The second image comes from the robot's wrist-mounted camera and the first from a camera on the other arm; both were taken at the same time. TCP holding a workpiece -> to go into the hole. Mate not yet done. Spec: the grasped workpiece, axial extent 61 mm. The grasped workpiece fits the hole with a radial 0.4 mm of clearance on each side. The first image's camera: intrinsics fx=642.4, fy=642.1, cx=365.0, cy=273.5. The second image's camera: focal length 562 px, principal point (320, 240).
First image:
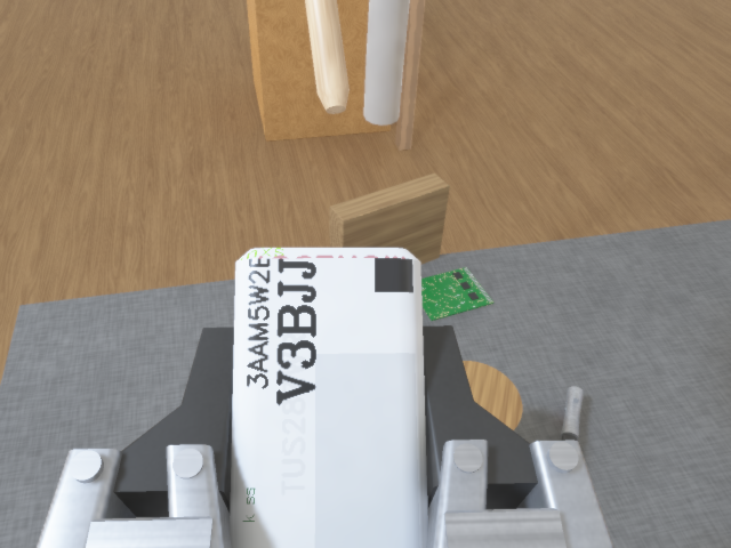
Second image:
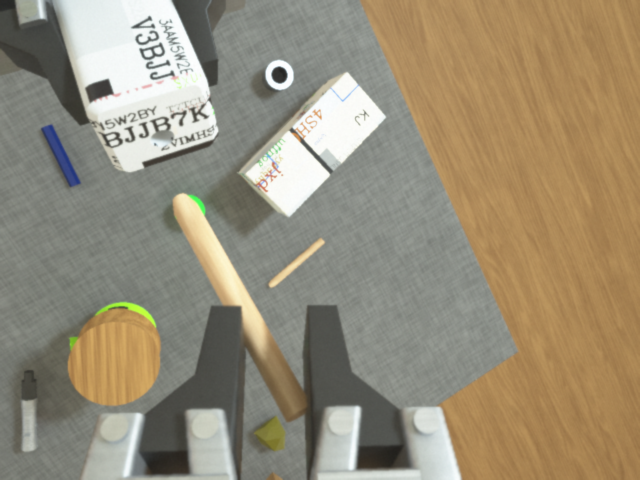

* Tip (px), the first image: (335, 109)
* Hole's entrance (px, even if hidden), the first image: (330, 266)
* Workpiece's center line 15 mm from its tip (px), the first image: (325, 36)
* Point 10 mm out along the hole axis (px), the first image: (329, 217)
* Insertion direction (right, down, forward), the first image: [0.01, 0.98, -0.18]
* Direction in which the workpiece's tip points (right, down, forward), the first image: [0.14, 0.98, -0.14]
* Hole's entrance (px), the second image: (162, 138)
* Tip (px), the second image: (179, 198)
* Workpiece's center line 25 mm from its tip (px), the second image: (223, 277)
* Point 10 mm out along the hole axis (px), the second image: (172, 165)
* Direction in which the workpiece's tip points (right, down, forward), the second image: [-0.51, -0.76, 0.40]
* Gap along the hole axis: 28 mm
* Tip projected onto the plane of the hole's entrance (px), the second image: (149, 115)
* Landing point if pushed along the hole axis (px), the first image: (336, 255)
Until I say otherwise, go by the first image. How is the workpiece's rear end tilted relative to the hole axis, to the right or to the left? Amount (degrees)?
7° left
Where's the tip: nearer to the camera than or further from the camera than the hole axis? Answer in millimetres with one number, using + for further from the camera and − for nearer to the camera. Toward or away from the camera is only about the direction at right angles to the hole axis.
-11
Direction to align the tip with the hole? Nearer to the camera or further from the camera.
Further
